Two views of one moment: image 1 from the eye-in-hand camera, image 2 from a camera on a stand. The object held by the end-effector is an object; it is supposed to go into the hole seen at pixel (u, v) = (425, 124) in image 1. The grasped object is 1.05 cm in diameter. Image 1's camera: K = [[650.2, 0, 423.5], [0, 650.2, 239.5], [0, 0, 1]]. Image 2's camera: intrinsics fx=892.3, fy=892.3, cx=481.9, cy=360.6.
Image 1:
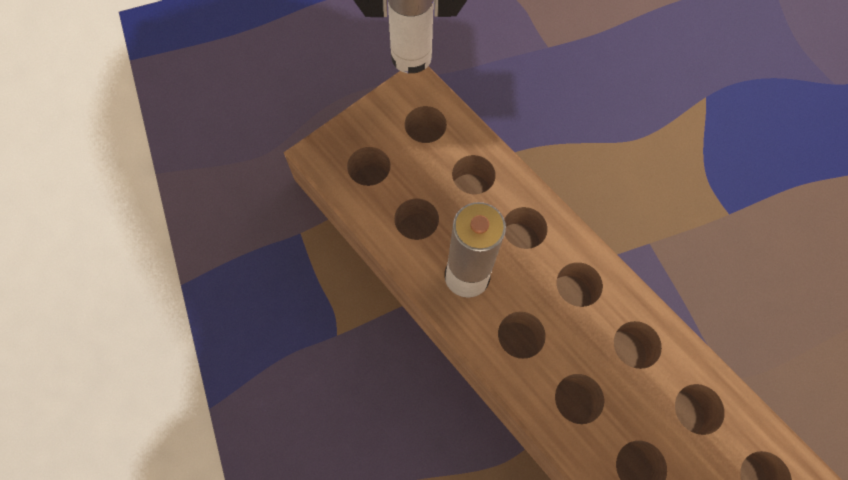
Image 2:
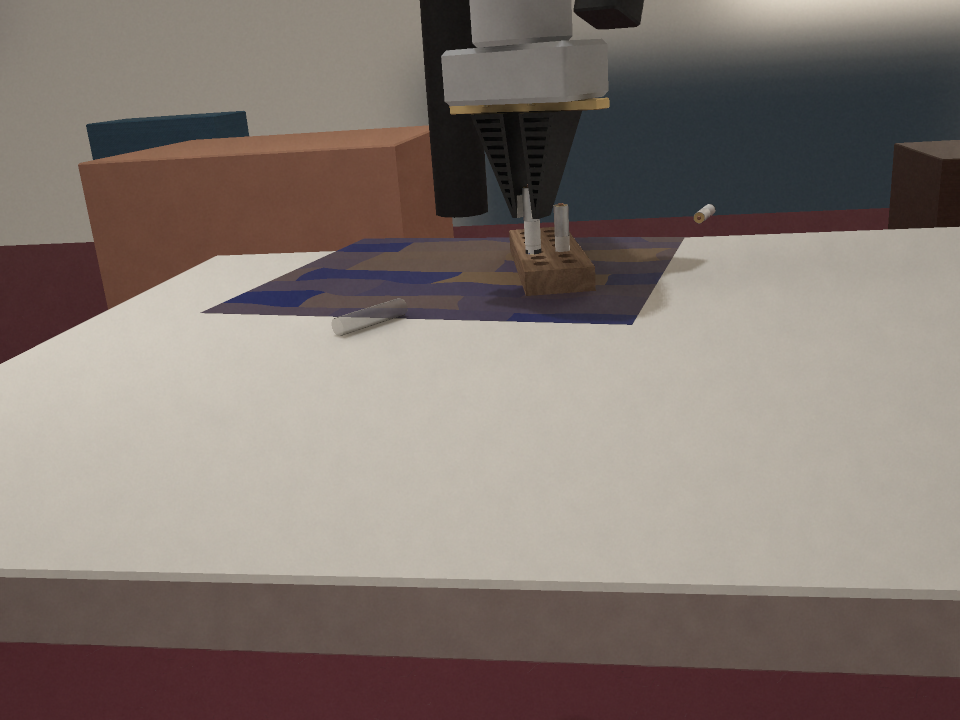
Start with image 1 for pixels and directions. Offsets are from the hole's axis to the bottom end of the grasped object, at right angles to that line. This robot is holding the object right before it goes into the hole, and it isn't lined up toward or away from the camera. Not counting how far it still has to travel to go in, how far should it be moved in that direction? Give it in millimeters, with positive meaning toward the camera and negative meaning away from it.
+13.8 mm

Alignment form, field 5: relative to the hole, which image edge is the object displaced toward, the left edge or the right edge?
Left edge

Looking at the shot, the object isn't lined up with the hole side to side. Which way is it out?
Left

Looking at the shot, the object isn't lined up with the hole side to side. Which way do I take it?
Right
